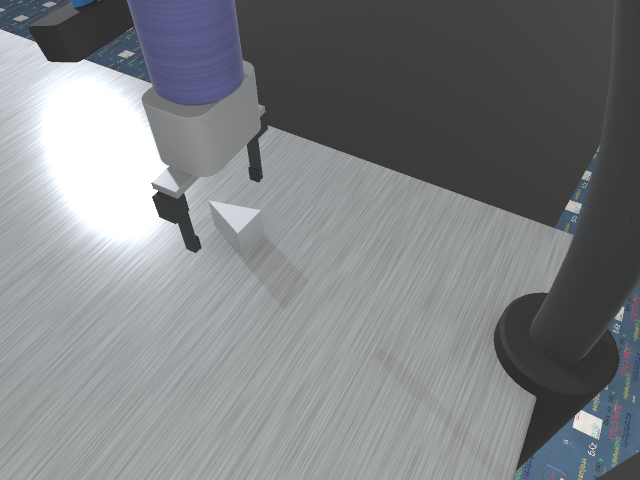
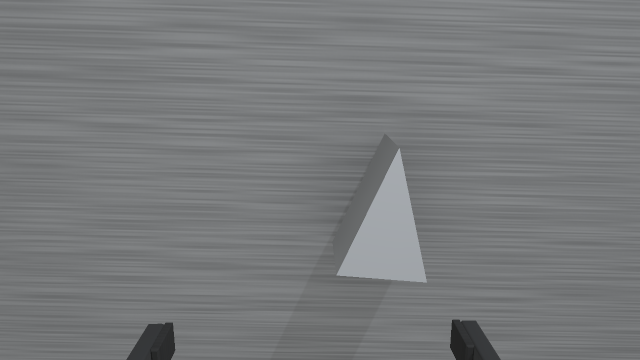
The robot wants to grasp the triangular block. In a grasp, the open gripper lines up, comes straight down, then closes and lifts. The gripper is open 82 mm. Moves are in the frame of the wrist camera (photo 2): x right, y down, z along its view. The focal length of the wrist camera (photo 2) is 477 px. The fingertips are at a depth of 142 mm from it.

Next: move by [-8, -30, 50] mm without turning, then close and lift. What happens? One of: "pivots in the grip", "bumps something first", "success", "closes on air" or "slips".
bumps something first

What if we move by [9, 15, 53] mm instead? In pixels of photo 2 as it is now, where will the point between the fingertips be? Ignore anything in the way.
[337, 328]
